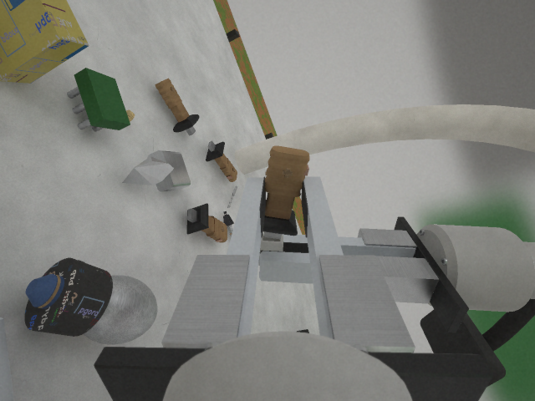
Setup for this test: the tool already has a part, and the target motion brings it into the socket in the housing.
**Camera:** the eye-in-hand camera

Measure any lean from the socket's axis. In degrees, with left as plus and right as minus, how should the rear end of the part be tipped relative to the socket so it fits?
+6.6°

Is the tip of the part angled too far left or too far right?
Too far left

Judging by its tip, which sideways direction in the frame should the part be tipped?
Right

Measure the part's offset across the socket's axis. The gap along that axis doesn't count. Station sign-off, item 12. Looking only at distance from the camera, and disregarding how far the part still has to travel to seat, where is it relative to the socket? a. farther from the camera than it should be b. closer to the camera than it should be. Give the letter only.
b
